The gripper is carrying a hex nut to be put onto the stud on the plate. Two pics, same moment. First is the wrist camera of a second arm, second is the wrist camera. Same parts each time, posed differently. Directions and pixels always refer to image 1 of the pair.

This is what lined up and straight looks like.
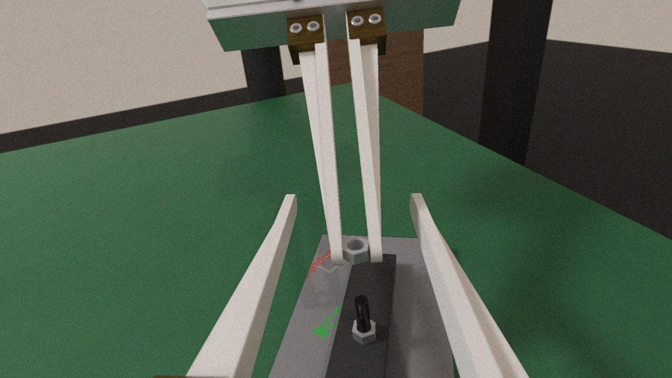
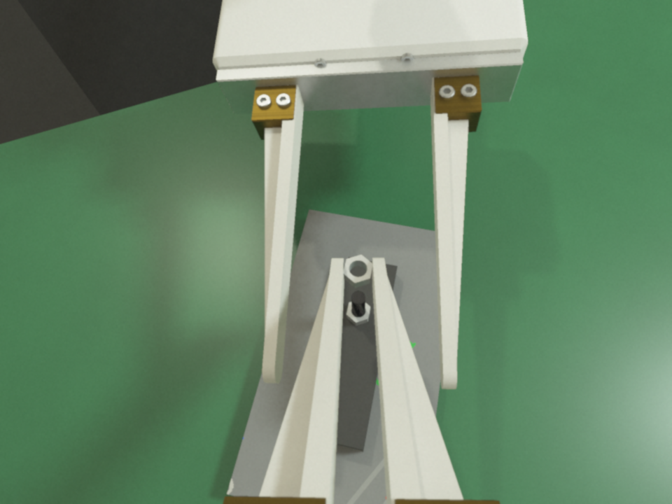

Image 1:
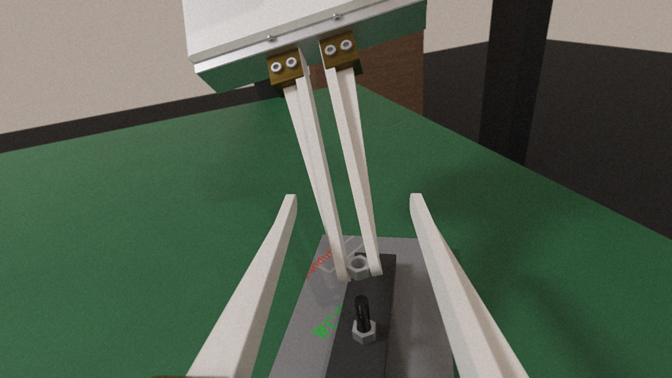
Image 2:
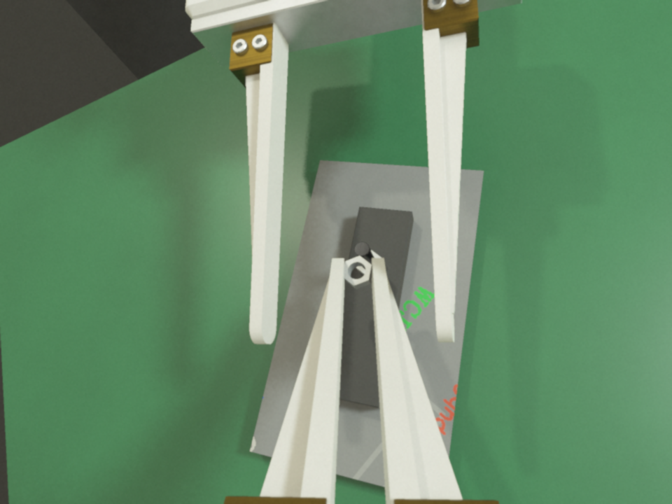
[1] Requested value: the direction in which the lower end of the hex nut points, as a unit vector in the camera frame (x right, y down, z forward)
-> [0.11, 0.86, 0.50]
